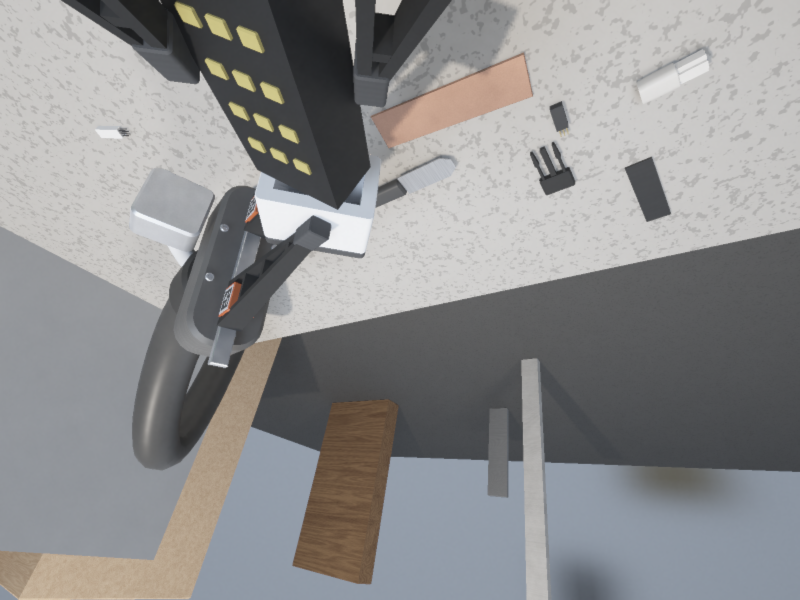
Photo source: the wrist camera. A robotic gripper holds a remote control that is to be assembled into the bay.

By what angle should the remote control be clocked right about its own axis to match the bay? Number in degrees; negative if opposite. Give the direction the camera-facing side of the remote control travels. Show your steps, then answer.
Across its tip, its midline runs from (300, 189) to (328, 154)
Matched to the bay, that would run from (310, 191) to (318, 152)
So it's rolled about 26° left
Answer: 26
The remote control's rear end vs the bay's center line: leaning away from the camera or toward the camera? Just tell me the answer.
away
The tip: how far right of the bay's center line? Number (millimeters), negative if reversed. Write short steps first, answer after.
Tip at (314, 171), bay at (321, 176)
Gap along the axis ≈ 24.4 mm
Pushed straight in, it lands at (315, 211)
Its miss has a component of 6.6 px left
Scale that way ≈ 2.51 px/mm
Offset = 6.6 / 2.51 = 2.6 mm
Answer: -2.6
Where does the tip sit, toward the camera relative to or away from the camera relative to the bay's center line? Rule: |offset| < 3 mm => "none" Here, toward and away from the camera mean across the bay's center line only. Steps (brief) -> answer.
Tip at (314, 171), bay at (321, 176)
Gap along the axis ≈ 24.4 mm
Pushed straight in, it lands at (315, 211)
Its miss has a component of 35.9 px toward the camera
Scale that way ≈ 2.06 px/mm
Offset = 35.9 / 2.06 = 17.4 mm
Answer: toward
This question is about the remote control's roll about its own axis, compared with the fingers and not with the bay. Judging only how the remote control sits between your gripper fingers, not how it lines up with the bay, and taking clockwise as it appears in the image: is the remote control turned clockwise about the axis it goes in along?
Yes
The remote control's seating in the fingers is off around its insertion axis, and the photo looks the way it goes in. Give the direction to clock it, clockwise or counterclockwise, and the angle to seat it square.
counterclockwise, 29°
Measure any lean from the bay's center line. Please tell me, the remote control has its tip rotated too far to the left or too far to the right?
Too far to the right.
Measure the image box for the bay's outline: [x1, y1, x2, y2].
[272, 147, 366, 205]
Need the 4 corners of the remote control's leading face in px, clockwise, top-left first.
(293, 138), (365, 171), (337, 207), (264, 171)
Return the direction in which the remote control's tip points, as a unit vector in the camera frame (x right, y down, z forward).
[0.05, 0.37, 0.93]
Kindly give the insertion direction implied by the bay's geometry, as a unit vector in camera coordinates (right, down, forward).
[-0.20, 0.35, 0.92]
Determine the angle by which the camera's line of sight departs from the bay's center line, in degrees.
38 deg
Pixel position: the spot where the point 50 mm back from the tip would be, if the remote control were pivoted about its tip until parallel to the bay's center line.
(312, 20)
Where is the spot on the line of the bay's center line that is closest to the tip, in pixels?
(322, 131)
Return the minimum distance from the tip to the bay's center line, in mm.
17.6 mm
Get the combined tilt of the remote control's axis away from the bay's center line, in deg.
14 deg
